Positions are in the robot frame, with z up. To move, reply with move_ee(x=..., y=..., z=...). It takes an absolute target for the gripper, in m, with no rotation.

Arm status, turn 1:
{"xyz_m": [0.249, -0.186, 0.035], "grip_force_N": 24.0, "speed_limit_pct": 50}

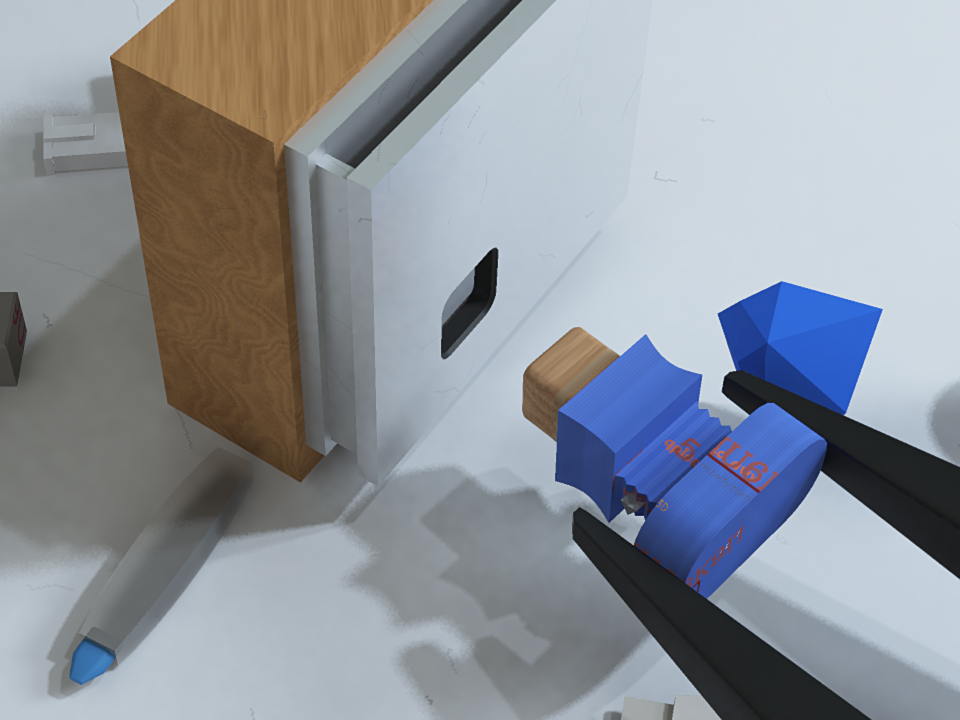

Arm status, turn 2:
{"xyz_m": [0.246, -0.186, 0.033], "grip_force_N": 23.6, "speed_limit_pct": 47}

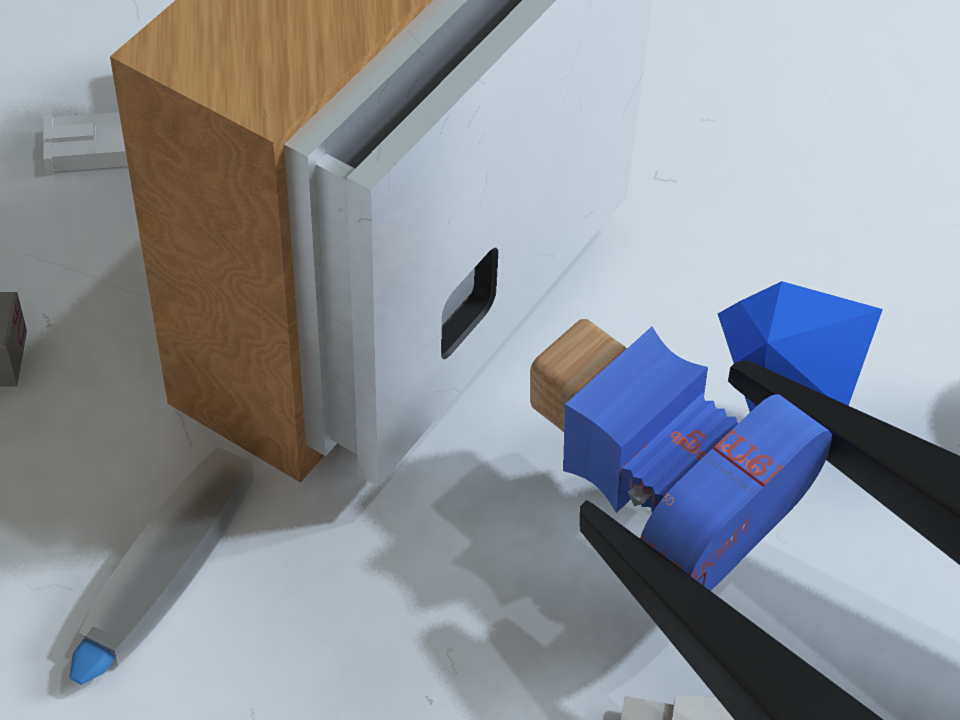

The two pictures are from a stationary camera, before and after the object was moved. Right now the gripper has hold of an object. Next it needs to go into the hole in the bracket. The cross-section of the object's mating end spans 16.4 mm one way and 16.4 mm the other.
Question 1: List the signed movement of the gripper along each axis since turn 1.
[-0.003, 0.000, -0.002]

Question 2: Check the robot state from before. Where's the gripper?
[0.246, -0.186, 0.033]
